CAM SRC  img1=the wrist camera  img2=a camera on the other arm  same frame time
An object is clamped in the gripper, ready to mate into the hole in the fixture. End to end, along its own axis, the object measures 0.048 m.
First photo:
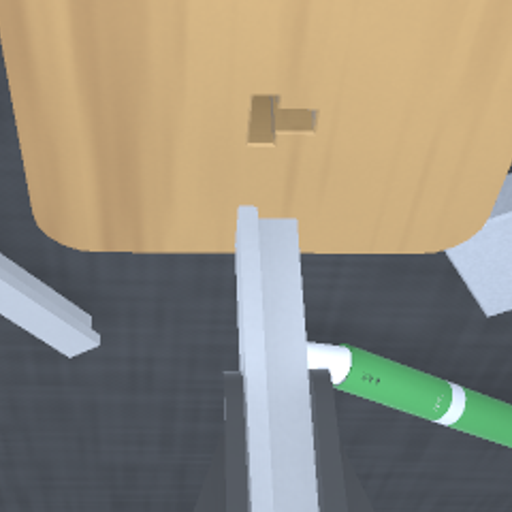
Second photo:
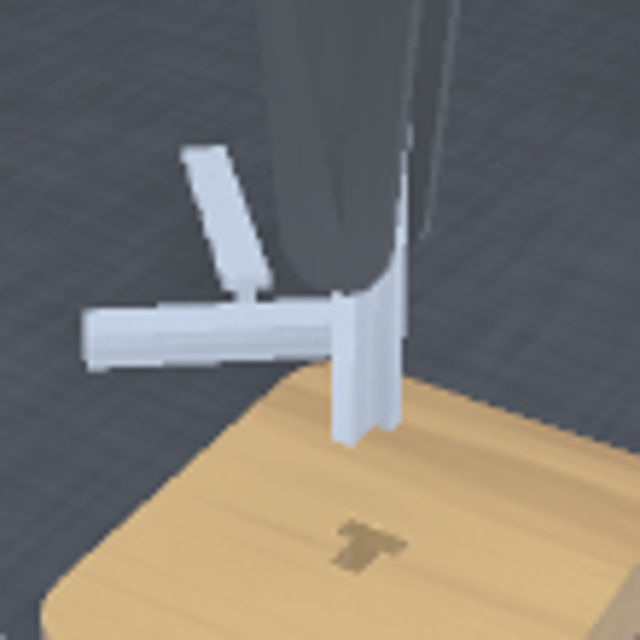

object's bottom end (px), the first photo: x=266, y=226
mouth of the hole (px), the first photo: x=282, y=122
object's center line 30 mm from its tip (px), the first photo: x=278, y=429
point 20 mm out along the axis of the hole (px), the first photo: x=291, y=239
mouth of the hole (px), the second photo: x=361, y=546
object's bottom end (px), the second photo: x=358, y=427
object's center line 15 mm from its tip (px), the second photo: x=359, y=325
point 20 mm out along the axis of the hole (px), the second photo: x=363, y=417
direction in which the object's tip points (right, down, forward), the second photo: [-0.04, 0.88, 0.48]
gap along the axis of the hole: 15.9 mm
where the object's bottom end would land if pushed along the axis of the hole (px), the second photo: x=356, y=528
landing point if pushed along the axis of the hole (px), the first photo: x=261, y=134
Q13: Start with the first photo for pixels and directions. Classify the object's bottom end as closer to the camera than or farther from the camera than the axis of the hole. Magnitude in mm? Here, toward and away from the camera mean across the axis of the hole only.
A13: farther, 2.0 mm
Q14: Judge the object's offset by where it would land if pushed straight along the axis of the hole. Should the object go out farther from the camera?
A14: No
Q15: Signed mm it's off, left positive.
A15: 3.1 mm
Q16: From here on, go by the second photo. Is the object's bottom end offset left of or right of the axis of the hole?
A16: left
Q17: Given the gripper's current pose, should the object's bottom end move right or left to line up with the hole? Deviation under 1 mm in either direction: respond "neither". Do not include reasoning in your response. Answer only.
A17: neither
